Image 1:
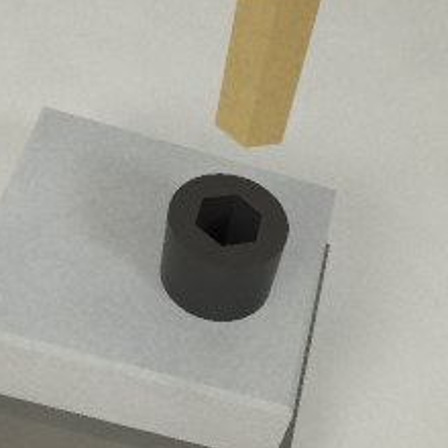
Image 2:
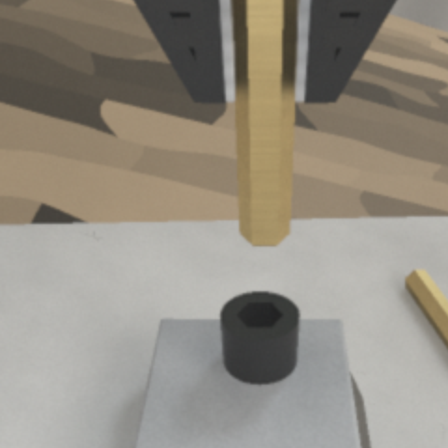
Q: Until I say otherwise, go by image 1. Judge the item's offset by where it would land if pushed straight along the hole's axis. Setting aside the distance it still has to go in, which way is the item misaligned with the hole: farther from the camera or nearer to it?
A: Nearer
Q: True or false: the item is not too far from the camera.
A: True
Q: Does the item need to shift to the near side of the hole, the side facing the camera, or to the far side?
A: far
